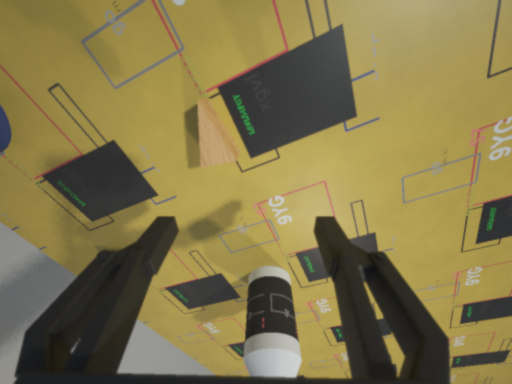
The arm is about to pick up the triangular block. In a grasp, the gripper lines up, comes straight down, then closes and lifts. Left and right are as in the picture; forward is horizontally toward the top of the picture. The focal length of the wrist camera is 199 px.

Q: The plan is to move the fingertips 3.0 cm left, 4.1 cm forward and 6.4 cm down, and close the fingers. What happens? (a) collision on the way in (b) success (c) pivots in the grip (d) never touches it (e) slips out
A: b

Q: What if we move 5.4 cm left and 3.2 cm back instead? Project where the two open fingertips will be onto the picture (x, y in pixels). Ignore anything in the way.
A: [111, 256] and [229, 257]

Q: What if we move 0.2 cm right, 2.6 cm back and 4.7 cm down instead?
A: [205, 210] and [300, 210]

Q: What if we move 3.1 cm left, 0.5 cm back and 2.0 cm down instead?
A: [146, 209] and [263, 209]

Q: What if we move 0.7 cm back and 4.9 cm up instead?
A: [139, 312] and [338, 315]

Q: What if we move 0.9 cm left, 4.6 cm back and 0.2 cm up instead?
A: [177, 273] and [293, 274]

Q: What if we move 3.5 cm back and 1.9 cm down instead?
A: [195, 241] and [301, 241]

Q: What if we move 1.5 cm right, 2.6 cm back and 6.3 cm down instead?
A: [222, 200] and [311, 200]

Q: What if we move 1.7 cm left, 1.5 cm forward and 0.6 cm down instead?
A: [147, 197] and [286, 197]
